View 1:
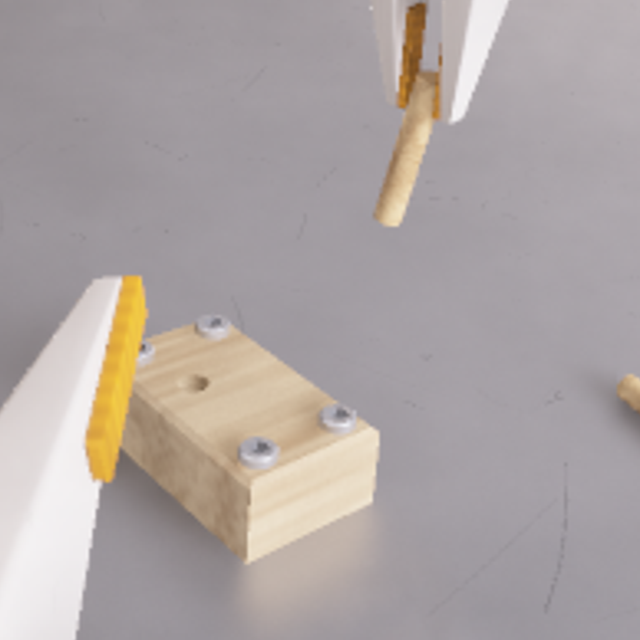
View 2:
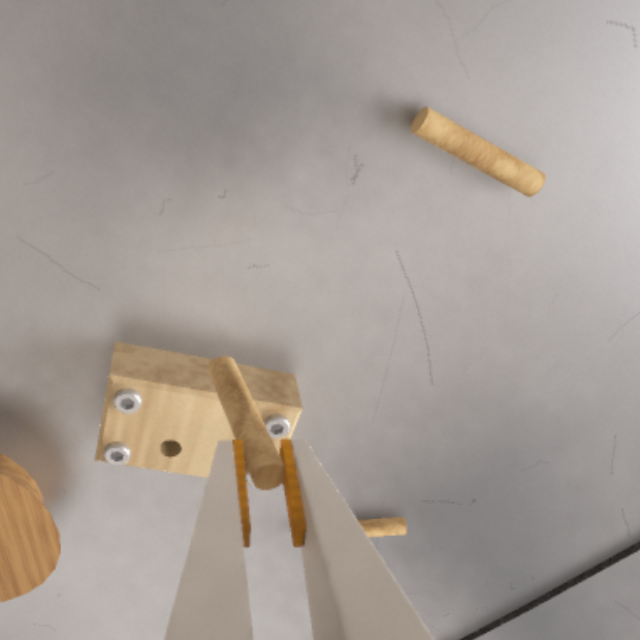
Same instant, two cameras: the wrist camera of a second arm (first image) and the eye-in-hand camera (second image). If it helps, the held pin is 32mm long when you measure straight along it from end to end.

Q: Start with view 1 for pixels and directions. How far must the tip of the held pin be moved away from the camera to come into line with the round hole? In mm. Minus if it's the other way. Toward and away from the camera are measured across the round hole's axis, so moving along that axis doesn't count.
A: -26.2
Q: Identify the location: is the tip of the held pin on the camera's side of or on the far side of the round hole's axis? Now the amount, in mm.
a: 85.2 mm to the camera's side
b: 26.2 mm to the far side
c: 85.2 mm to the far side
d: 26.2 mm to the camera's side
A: b
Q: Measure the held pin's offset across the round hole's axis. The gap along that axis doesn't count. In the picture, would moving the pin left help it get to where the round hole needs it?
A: Yes
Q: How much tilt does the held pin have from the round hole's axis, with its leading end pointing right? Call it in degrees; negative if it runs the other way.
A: -9.4
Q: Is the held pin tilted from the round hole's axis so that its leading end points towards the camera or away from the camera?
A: away
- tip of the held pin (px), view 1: (387, 218)
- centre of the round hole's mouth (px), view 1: (192, 383)
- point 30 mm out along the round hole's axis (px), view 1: (198, 237)
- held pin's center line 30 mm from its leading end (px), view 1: (429, 85)
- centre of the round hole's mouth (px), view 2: (170, 448)
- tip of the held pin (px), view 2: (222, 368)
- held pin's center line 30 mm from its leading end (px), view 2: (266, 469)
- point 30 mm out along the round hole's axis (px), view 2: (167, 535)
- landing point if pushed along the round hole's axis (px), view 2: (217, 308)
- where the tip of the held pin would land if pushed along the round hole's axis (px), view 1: (376, 323)
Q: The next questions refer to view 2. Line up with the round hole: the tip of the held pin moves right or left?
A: left
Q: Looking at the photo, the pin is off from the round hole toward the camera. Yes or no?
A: Yes
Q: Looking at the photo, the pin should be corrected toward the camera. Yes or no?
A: No
